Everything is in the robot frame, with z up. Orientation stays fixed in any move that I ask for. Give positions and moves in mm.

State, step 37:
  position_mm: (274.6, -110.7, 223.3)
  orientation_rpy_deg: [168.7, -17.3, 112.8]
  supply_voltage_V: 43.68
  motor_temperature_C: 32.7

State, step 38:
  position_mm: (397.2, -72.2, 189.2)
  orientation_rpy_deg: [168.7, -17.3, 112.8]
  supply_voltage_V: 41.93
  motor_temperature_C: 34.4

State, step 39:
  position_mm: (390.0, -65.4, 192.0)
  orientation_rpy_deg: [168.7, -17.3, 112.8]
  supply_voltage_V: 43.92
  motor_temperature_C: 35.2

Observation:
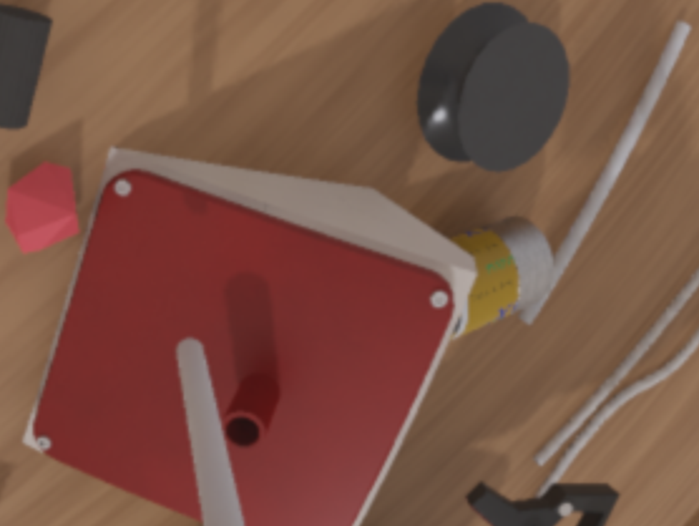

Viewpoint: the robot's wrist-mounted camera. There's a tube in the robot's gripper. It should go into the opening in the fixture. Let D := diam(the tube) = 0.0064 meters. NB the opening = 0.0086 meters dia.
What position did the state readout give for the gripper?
(390.0, -65.4, 192.0)
